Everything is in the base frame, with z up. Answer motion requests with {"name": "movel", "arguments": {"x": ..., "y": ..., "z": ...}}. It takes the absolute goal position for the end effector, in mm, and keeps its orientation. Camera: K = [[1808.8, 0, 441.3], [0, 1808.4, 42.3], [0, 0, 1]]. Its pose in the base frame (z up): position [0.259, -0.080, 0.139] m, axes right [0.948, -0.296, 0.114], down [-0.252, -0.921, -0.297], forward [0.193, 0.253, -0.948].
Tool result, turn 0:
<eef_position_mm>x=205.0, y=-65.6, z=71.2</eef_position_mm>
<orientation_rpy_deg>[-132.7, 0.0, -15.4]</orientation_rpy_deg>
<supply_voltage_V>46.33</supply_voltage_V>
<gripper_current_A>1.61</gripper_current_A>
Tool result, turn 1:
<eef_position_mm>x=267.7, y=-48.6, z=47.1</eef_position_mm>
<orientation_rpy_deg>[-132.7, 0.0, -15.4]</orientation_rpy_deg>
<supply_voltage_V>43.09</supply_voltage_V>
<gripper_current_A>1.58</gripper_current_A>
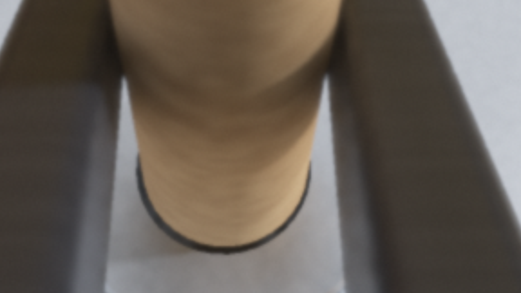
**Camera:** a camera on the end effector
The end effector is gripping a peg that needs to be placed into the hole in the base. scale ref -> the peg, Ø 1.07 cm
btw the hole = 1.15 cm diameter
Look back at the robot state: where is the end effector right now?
x=267.7, y=-48.6, z=47.1
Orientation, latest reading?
[-132.7, 0.0, -15.4]
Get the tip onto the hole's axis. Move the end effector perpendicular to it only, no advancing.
{"name": "movel", "arguments": {"x": 267.6, "y": -48.7, "z": 47.1}}
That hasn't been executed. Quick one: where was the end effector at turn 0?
x=205.0, y=-65.6, z=71.2
